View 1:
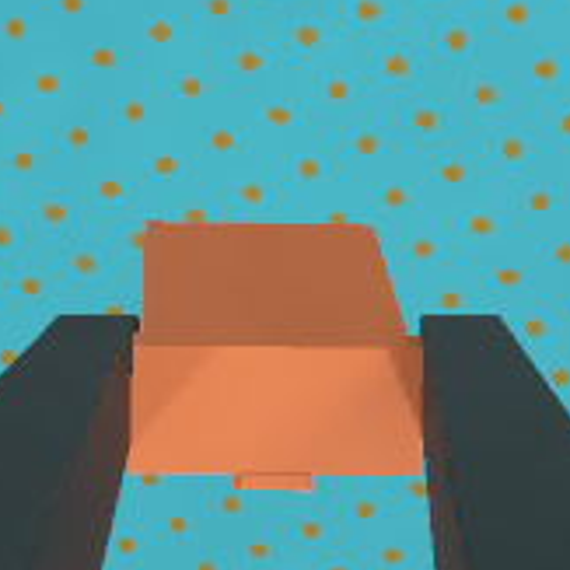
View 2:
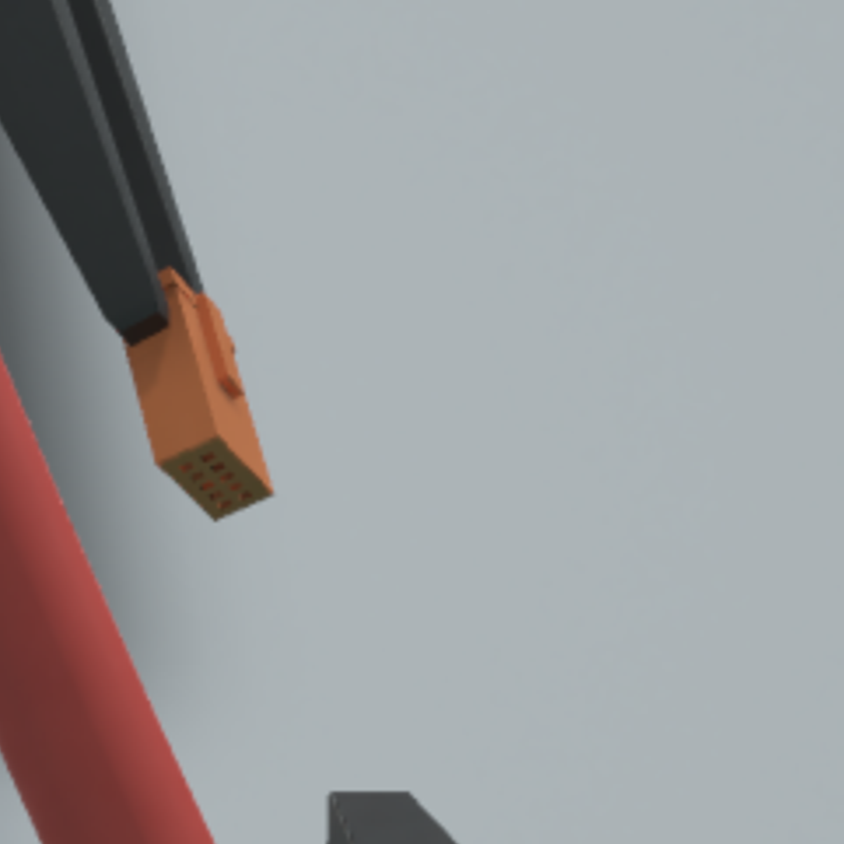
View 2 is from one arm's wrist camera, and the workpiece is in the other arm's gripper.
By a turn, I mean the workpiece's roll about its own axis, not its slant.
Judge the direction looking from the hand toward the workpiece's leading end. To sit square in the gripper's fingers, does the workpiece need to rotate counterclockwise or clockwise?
Counterclockwise
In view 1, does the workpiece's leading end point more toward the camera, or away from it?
Away
